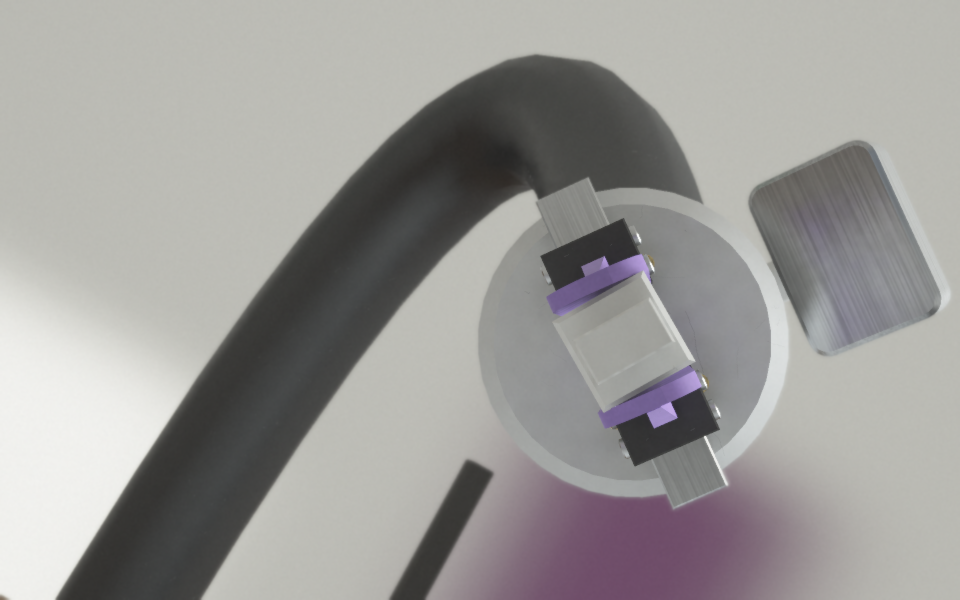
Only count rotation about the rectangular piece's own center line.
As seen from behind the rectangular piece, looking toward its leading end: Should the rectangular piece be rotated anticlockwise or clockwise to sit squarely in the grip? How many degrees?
5 degrees anticlockwise

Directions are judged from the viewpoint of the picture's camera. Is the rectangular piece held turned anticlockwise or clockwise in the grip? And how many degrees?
5 degrees anticlockwise

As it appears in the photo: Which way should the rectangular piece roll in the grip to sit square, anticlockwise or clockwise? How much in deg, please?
5 degrees clockwise

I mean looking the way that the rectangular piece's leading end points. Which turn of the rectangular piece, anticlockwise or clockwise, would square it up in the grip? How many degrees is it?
5 degrees anticlockwise
